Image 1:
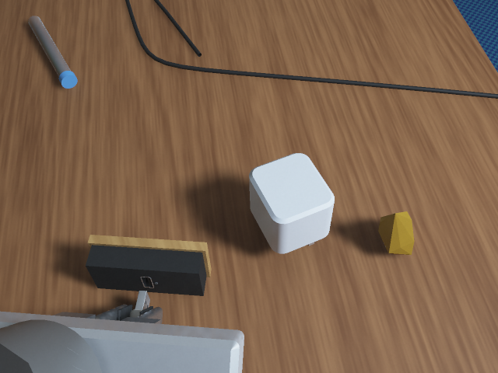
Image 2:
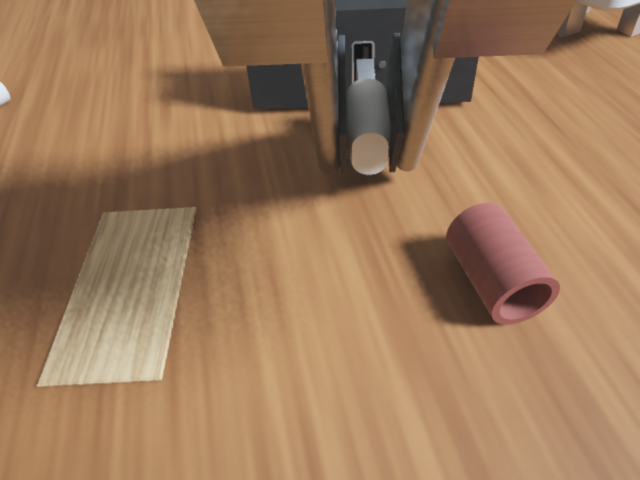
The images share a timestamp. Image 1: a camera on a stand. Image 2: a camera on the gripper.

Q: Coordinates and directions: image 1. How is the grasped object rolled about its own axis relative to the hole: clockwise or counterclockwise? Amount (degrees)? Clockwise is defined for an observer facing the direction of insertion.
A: 0°
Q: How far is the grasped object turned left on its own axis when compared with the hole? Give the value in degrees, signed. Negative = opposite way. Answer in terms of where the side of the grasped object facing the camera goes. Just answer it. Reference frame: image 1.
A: 0
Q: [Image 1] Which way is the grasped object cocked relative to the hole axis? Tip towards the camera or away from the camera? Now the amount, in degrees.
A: 0°
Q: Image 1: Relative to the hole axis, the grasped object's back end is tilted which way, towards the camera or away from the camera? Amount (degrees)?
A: 0°
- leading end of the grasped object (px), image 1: (144, 295)
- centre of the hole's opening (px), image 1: (147, 282)
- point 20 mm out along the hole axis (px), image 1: (140, 314)
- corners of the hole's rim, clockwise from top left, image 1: (141, 276), (149, 277), (153, 287), (144, 286)
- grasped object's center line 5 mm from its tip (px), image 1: (143, 303)
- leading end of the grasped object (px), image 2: (364, 79)
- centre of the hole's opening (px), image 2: (362, 64)
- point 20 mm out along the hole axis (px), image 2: (365, 103)
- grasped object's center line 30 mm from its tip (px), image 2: (369, 145)
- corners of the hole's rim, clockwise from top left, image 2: (353, 43), (372, 42), (371, 84), (353, 85)
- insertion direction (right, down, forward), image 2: [0.02, -0.72, 0.69]
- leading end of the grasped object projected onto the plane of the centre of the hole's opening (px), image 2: (363, 64)
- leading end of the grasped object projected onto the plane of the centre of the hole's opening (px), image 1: (147, 282)
